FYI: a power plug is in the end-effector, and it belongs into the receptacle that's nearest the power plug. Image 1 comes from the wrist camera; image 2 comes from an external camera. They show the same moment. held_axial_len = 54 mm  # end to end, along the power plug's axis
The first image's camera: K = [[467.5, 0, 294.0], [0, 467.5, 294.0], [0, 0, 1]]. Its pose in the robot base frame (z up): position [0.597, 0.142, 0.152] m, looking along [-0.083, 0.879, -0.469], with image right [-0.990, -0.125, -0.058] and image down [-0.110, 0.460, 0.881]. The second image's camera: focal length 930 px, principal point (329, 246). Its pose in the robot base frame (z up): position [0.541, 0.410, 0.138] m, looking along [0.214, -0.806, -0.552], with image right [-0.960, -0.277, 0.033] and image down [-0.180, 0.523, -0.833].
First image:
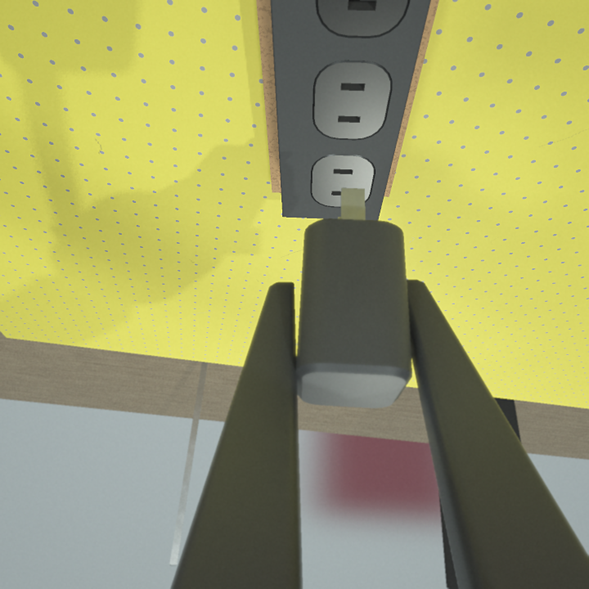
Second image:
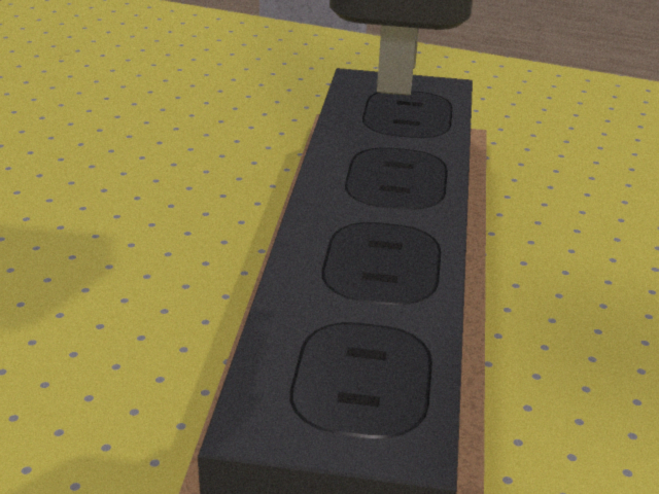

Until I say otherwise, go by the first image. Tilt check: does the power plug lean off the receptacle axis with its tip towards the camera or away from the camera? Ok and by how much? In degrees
Towards, 0.1°
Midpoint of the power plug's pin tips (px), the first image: (350, 204)
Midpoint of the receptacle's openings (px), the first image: (350, 103)
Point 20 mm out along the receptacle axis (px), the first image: (350, 148)
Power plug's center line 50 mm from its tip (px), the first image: (350, 373)
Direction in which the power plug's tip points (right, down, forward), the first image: [0.06, -0.88, 0.47]
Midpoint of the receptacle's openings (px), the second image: (382, 260)
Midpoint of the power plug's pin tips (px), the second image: (396, 79)
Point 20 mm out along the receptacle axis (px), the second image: (388, 180)
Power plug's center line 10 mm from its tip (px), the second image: (400, 29)
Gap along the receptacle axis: 42 mm
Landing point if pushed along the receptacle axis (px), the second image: (382, 259)
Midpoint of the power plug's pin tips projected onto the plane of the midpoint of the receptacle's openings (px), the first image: (350, 102)
